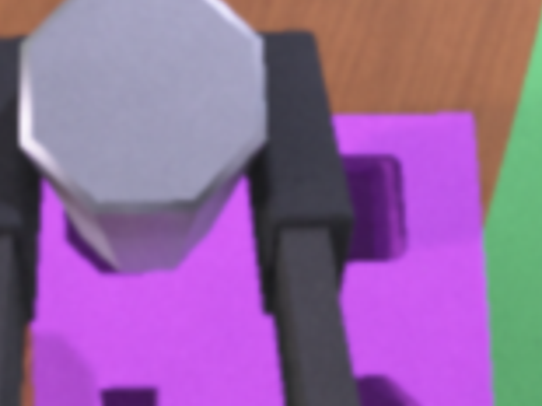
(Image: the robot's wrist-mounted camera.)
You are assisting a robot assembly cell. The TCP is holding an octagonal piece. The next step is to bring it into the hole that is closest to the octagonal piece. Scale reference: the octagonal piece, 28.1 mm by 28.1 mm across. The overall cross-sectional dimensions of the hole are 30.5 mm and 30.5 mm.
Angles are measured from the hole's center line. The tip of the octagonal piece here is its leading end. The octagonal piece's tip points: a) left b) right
b
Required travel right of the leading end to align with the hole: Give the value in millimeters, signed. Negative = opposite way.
-3.5
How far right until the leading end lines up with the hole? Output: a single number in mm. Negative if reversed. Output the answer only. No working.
-3.5
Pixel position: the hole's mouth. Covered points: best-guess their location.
[123, 214]
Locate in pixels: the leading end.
[145, 210]
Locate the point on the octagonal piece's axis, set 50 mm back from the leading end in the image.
[144, 178]
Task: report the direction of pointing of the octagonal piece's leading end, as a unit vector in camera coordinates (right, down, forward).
[-0.10, 0.25, 0.96]
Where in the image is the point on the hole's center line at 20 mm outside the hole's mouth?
[127, 205]
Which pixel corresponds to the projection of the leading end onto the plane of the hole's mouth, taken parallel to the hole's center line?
[137, 224]
